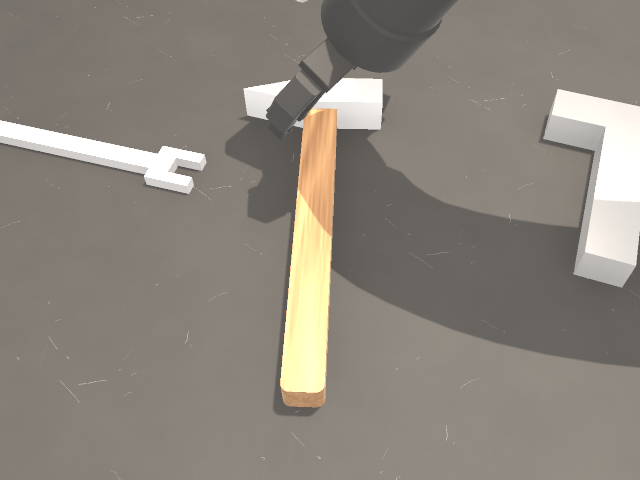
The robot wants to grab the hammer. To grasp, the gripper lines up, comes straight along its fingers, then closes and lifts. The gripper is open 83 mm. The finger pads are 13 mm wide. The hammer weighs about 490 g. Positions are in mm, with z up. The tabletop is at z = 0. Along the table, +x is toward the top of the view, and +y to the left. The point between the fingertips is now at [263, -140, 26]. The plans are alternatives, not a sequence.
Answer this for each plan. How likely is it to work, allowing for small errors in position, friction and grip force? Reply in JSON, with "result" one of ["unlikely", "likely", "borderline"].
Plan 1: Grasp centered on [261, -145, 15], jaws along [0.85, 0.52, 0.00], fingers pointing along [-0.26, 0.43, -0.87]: {"result": "borderline"}
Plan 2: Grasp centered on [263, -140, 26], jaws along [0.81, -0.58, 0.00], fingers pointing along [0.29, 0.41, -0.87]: {"result": "unlikely"}
